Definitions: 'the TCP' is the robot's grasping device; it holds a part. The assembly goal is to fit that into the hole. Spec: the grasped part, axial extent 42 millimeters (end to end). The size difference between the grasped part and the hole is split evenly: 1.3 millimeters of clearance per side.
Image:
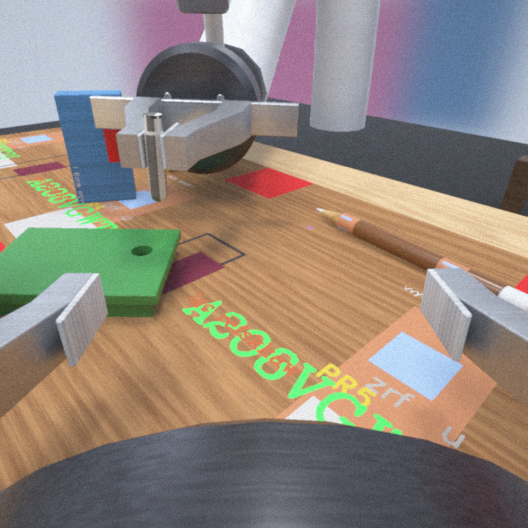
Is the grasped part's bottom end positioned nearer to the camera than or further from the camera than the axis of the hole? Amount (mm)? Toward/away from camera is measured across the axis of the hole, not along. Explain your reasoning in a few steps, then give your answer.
Tip at (159, 201), hole at (141, 250)
Gap along the axis ≈ 26.1 mm
Pushed straight in, it lands at (164, 246)
Its miss has a component of 1.3 px further from the camera
Scale that way ≈ 0.89 px/mm
Offset = 1.3 / 0.89 = 1.5 mm
Final answer: further, 1.5 mm
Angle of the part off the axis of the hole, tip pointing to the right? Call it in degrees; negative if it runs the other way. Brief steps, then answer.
Tip at (159, 201)
30 mm back along its center line: (154, 140)
If it were straight, that would be at (152, 141)
The difference has a component of 2.5 px to the right
At about 2.2 px/mm, that's 2.5 / 2.2 = 1.1 mm
Its rear end leans asin(1.1 / 30) = 2° that way, so its tip points to the left
Final answer: -2
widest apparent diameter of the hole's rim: 22 px
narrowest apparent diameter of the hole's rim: 10 px
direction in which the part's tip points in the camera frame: [-0.05, 0.87, 0.50]
